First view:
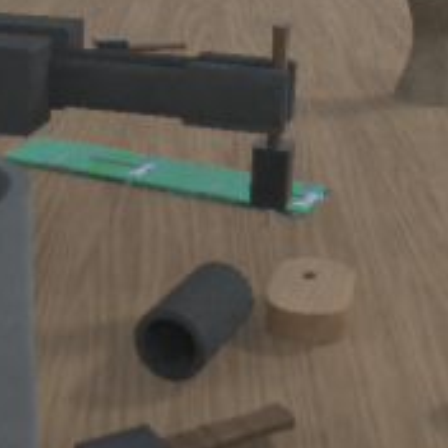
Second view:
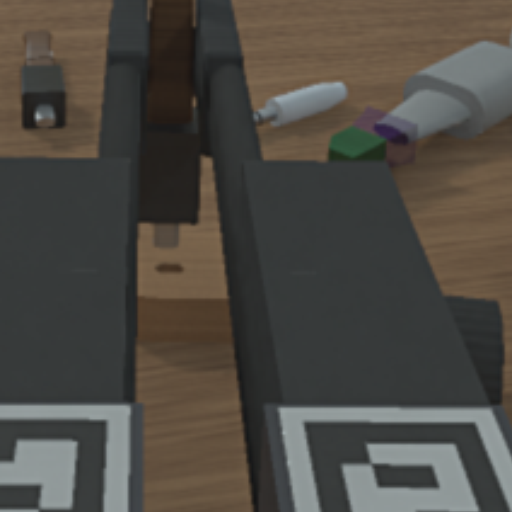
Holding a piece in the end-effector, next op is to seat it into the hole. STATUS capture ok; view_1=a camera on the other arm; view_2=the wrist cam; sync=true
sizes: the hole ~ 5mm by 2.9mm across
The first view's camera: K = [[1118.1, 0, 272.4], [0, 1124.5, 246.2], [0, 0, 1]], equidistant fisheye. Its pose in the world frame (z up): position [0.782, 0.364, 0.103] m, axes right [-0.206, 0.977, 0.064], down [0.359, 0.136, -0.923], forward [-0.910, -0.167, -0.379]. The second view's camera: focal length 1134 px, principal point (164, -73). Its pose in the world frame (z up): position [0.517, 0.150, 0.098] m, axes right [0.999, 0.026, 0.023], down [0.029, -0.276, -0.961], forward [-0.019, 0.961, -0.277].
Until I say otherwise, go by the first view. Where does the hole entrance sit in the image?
(309, 275)

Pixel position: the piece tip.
(268, 225)

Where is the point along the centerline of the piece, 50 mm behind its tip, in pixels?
(281, 36)

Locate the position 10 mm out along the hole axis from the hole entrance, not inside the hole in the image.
(312, 239)

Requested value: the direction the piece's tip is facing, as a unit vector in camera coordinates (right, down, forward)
[-0.06, 0.92, 0.38]

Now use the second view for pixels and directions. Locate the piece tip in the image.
(165, 244)

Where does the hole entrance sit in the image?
(170, 268)

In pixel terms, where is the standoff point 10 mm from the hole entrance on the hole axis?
(171, 217)

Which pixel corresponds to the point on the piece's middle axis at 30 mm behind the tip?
(170, 73)

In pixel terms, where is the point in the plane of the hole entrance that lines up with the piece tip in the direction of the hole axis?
(164, 307)

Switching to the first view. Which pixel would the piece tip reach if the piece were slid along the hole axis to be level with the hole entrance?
(266, 267)

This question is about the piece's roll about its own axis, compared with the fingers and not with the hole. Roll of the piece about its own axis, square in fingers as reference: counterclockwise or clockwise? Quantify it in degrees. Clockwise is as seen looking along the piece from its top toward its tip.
Hard to tell from this view: somewhere between 14 degrees clockwise and 22 degrees counterclockwise. I'd look again from closer, or from another side.

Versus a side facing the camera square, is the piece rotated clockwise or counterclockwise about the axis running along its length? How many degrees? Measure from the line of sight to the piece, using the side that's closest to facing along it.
Hard to tell from this view: somewhere between 45 degrees clockwise and 25 degrees counterclockwise. A closer look or another angle would help.

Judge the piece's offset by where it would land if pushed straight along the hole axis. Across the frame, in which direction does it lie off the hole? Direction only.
left

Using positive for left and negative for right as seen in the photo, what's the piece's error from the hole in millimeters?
+11.5 mm

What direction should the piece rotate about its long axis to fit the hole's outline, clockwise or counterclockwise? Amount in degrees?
Unclear from this view: somewhere between 20 degrees clockwise and 16 degrees counterclockwise. A closer look or another angle would help.
